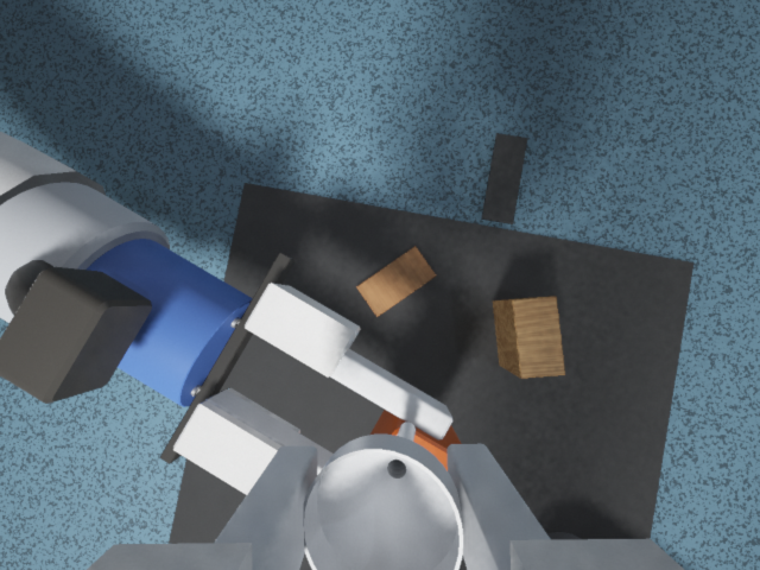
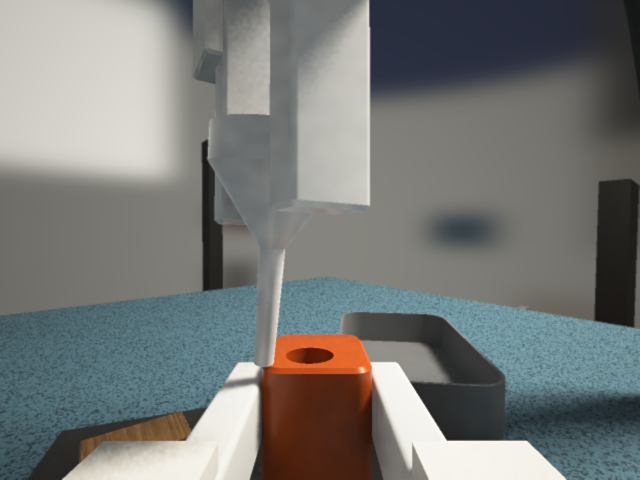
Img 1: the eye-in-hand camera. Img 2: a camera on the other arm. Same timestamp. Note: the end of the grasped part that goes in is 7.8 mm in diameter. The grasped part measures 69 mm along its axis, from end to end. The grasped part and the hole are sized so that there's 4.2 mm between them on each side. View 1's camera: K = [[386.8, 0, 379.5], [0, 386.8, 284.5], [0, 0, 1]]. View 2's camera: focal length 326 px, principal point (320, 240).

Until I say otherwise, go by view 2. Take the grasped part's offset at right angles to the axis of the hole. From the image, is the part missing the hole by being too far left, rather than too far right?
Yes
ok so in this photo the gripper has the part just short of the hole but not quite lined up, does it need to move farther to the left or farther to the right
farther to the right
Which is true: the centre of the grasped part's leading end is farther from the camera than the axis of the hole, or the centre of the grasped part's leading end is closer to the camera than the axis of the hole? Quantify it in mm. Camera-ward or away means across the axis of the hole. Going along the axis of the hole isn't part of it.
closer, 6.9 mm
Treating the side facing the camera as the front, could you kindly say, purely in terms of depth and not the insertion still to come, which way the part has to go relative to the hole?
Toward the back
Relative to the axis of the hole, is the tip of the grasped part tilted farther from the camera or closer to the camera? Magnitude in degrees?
farther, 8°
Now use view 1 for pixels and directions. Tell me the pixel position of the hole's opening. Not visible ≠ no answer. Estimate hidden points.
(408, 469)
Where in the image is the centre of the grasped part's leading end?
(407, 429)
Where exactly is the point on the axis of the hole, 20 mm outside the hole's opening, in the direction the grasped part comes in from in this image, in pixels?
(411, 493)
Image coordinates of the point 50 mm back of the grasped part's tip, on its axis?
(390, 490)
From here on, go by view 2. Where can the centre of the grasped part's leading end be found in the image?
(263, 362)
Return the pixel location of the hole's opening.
(309, 355)
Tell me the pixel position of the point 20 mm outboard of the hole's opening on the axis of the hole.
(309, 295)
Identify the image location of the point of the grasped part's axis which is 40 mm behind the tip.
(273, 234)
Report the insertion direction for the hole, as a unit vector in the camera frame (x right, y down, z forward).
[0.00, 1.00, -0.02]
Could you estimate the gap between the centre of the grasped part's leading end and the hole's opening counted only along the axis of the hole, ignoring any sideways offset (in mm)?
0.7 mm
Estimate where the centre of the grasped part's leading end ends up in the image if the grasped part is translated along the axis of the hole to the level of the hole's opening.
(263, 364)
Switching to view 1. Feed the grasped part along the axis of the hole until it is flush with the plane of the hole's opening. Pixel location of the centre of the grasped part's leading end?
(407, 429)
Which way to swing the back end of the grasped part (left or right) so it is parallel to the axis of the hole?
right
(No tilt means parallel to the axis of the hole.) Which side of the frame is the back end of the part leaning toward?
Left
